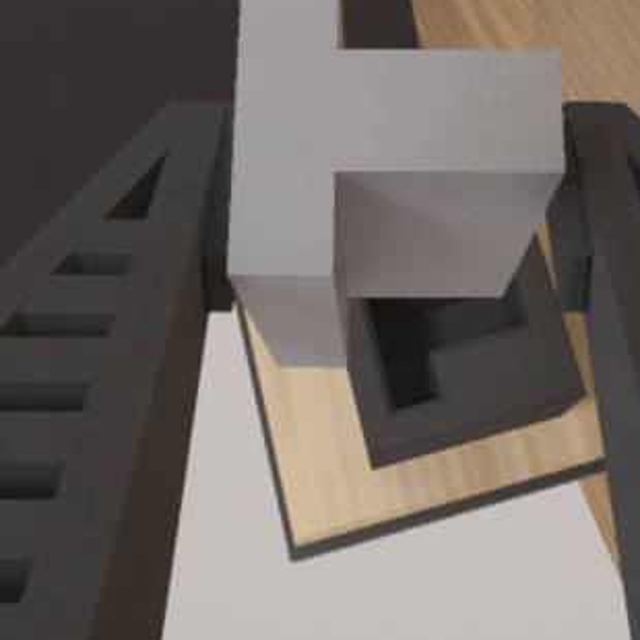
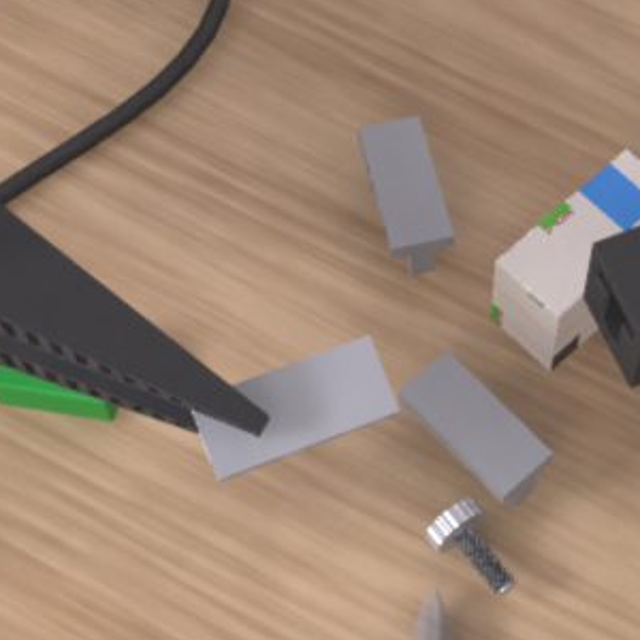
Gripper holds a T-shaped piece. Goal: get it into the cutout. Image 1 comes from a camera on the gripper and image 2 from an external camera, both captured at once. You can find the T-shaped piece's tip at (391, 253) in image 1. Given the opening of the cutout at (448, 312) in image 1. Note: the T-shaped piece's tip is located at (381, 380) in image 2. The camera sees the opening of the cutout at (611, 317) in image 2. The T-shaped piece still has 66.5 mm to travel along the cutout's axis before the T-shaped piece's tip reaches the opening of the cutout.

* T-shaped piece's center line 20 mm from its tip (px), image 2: (309, 407)
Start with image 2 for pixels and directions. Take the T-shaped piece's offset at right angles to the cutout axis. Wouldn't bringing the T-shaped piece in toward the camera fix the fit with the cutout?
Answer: No
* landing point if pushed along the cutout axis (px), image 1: (389, 350)
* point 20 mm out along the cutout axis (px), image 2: (545, 342)
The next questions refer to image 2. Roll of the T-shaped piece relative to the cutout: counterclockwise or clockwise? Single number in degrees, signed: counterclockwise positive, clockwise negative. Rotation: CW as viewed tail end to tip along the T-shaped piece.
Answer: -15
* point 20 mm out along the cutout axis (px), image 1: (454, 286)
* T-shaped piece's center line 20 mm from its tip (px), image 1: (393, 207)
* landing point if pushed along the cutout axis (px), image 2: (609, 292)
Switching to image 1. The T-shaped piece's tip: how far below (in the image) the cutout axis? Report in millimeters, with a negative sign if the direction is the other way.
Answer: +5
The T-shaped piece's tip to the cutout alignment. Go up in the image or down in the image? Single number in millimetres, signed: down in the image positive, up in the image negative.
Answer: -5
